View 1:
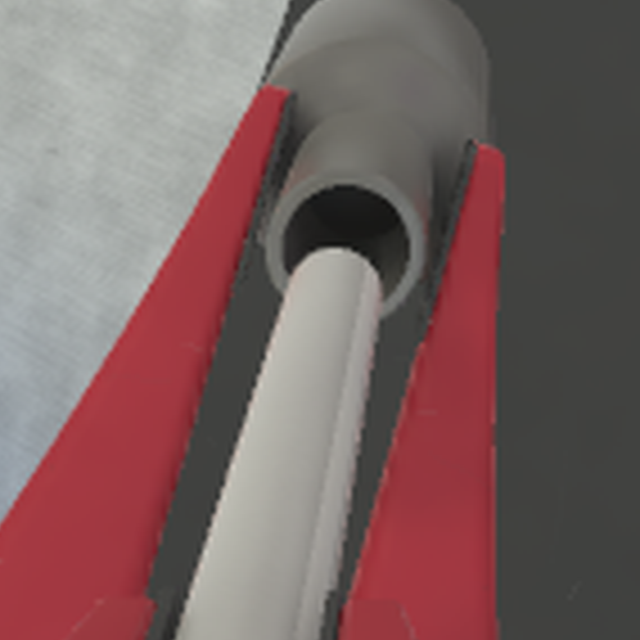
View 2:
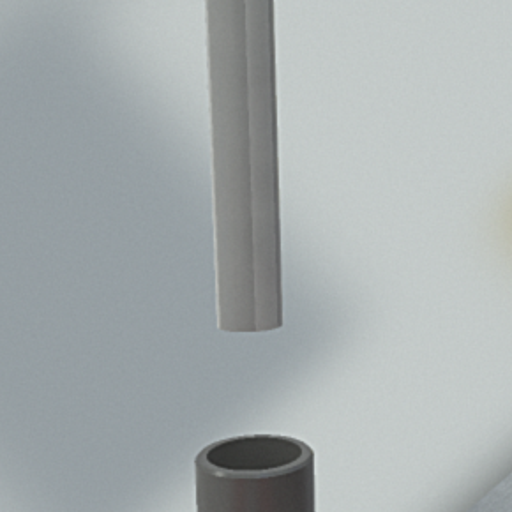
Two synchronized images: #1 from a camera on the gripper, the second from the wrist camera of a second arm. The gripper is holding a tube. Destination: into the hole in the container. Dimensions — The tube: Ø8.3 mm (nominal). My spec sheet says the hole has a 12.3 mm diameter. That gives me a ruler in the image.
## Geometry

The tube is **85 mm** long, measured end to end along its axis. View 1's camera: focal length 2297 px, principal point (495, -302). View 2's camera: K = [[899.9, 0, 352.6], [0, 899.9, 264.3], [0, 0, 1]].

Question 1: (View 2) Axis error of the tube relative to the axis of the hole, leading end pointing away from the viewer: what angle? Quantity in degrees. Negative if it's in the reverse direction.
0

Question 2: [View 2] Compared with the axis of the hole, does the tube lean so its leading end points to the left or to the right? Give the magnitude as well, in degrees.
0°
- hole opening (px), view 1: (345, 249)
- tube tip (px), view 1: (334, 295)
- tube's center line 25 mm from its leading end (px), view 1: (314, 380)
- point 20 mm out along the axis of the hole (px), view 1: (332, 305)
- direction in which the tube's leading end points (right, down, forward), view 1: [-0.01, 0.00, 1.00]
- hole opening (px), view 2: (254, 453)
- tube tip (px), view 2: (250, 325)
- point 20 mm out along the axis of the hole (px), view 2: (249, 300)
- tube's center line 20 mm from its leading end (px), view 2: (244, 165)
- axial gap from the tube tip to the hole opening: 16.8 mm
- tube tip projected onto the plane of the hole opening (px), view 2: (254, 453)
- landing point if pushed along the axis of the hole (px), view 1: (345, 249)
